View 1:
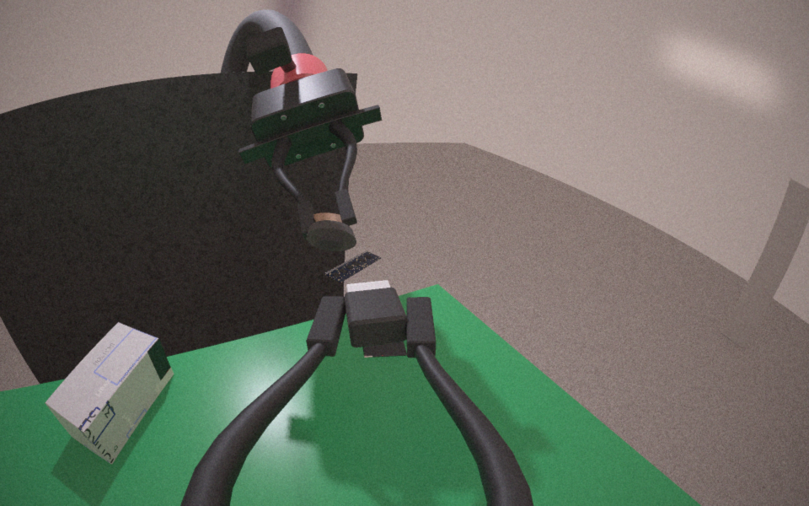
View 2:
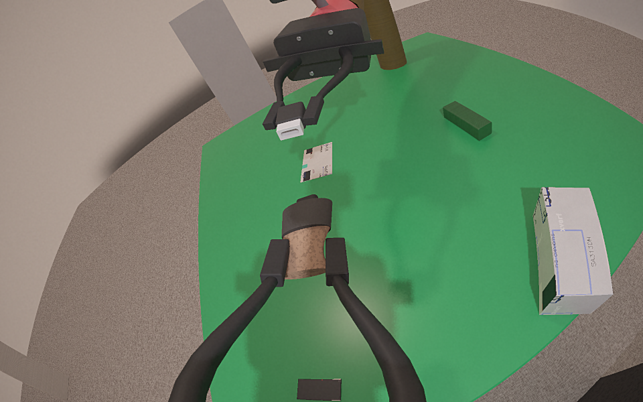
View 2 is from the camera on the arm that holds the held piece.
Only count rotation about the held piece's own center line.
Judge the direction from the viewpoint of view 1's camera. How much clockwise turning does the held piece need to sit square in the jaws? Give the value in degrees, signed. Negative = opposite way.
-26

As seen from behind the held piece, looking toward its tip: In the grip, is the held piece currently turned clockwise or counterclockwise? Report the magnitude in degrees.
Counterclockwise, 26 degrees

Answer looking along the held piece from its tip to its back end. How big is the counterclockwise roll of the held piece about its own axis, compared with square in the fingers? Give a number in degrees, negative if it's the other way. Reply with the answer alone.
-26

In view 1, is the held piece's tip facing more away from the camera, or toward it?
Toward

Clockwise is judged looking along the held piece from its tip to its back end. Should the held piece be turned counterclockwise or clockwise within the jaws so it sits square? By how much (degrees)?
Counterclockwise, 26 degrees
